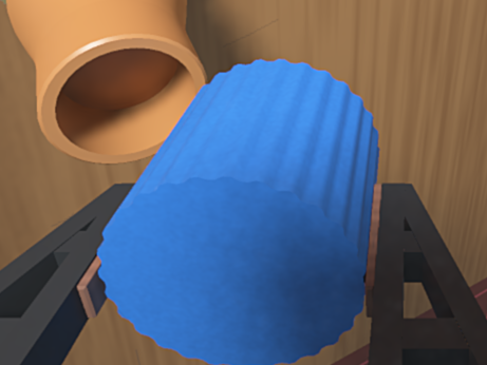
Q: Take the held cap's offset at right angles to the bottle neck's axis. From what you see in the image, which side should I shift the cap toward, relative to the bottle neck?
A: The left
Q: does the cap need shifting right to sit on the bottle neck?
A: no
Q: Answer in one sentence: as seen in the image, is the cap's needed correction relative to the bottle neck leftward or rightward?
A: Its needed correction is leftward.
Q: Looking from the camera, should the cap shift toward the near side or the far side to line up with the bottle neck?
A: Near side
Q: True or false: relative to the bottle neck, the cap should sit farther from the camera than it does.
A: False
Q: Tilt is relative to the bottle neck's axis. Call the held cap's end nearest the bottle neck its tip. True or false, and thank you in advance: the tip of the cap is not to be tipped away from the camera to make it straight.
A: True
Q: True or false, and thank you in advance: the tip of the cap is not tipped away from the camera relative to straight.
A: False
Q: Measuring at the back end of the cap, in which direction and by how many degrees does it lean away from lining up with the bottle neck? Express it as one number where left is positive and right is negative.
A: +31°
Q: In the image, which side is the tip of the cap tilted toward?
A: Right
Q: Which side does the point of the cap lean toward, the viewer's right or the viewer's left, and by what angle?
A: The viewer's right, 31°
